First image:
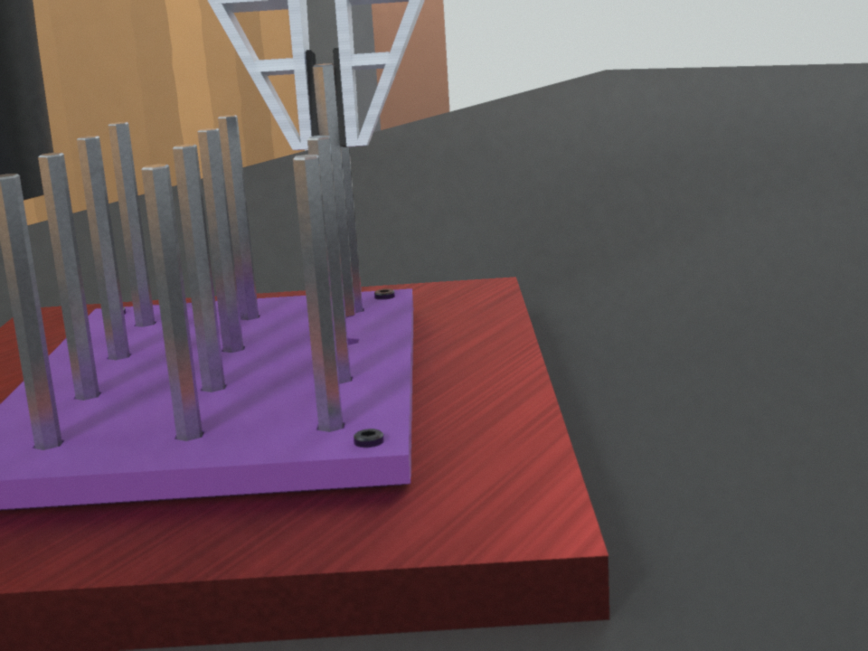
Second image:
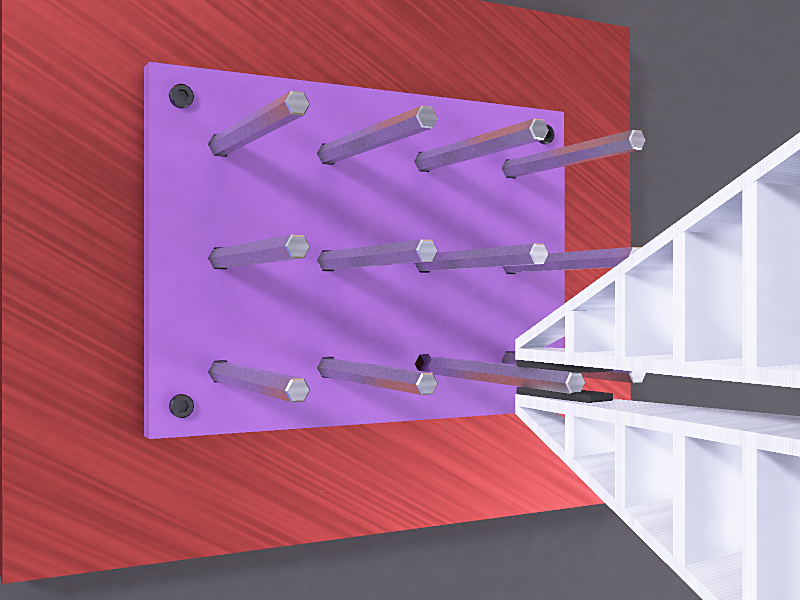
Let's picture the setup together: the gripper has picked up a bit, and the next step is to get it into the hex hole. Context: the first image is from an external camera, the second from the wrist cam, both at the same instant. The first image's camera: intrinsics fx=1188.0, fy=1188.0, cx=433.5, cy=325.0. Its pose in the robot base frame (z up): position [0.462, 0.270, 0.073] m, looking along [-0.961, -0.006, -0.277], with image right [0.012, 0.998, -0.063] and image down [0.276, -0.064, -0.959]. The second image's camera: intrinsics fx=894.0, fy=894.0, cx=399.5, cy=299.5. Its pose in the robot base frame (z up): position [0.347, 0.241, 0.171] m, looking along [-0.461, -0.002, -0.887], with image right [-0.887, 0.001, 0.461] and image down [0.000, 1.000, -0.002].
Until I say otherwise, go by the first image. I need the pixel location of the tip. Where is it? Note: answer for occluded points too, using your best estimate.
(345, 315)
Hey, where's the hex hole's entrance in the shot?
(347, 341)
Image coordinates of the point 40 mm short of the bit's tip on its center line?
(325, 85)
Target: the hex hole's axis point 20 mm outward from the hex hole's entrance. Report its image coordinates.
(338, 231)
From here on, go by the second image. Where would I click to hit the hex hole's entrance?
(424, 363)
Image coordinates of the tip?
(436, 365)
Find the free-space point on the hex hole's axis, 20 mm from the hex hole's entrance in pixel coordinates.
(477, 370)
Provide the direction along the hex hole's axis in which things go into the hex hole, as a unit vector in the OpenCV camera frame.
[-0.46, 0.00, 0.89]
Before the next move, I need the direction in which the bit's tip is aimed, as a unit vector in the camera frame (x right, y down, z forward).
[-0.46, 0.00, 0.89]
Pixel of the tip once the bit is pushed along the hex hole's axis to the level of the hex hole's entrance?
(424, 364)
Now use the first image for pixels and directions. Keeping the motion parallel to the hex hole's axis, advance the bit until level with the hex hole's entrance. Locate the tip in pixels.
(348, 341)
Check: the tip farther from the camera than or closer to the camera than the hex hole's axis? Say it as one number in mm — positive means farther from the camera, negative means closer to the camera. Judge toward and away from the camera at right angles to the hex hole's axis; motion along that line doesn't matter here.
0
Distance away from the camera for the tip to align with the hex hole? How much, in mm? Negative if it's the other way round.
0
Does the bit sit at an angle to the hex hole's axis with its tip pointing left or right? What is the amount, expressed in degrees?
0 deg
